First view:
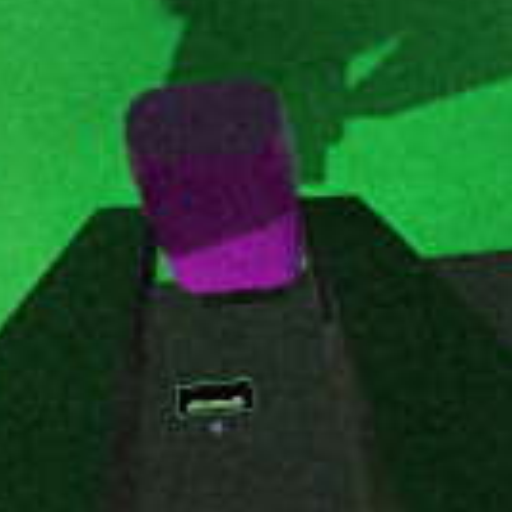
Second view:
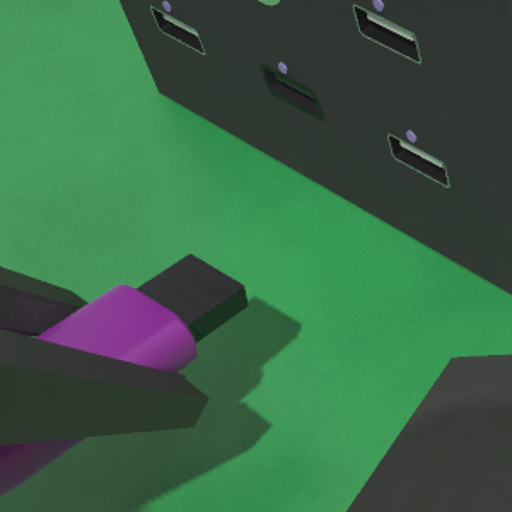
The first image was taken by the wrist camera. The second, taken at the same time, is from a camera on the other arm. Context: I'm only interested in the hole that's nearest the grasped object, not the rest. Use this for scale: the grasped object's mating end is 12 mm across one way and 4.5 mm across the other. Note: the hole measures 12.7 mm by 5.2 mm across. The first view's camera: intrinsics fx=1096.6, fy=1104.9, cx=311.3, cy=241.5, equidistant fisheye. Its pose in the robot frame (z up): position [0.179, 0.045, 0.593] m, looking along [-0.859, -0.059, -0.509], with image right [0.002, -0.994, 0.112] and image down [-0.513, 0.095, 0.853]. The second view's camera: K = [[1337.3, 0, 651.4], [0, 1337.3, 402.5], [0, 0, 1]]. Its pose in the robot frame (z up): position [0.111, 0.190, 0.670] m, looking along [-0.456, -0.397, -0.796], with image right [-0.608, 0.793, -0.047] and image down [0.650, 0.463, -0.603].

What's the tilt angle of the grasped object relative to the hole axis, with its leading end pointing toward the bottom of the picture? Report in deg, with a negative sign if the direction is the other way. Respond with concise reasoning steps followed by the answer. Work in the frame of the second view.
Leading end at [220, 279]
20 mm back along its center line: [115, 349]
If it were straight, that would be at [118, 361]
The difference has a component of 10.1 px toward the top of the picture
At about 7.07 px/mm, that's 10.1 / 7.07 = 1.4 mm
Its rear end leans asin(1.4 / 20) = 4° that way, so its leading end points toward the bottom of the picture
=> 4
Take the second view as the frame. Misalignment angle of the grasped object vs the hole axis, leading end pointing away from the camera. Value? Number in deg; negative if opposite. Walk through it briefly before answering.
Leading end at [220, 279]
20 mm back along its center line: [115, 349]
If it were straight, that would be at [118, 361]
The difference has a component of 4.4 px nearer to the camera
At about 1.54 px/mm, that's 4.4 / 1.54 = 2.9 mm
Its rear end leans asin(2.9 / 20) = 8° that way, so its leading end points further from the camera
=> 8
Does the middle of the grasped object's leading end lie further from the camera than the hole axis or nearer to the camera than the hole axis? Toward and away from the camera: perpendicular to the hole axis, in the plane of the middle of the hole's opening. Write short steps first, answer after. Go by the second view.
The second view: leading end at [220, 279], hole at [418, 160]
The first view: leading end at [244, 288], hole at [214, 398]
Let g be the gap along the axis, d the offset away from the second view's camera, and s the offset downward in the second view
s ≈ -5.2 mm
In the second view it looks 35.4 mm out along the axis: 0.89 g + 0.45 d + 0.01 s = 35.4
In the first view it looks 7.0 mm across the axis (right is positive): 0.76 d - 0.65 s = 7.0
Solving: g = 37.4 mm, d = 4.8 mm
=> Further
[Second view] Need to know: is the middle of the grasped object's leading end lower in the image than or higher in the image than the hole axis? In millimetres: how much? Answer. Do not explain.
Higher, 5.2 mm
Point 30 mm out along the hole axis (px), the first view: [198, 317]
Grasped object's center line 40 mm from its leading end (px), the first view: [212, 162]
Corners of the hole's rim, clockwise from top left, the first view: [176, 387], [250, 380], [253, 408], [178, 415]
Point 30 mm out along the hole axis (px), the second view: [285, 270]
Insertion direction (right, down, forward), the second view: [0.61, -0.65, 0.46]
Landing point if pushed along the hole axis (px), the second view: [388, 143]
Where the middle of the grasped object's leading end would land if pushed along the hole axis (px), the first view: [255, 394]
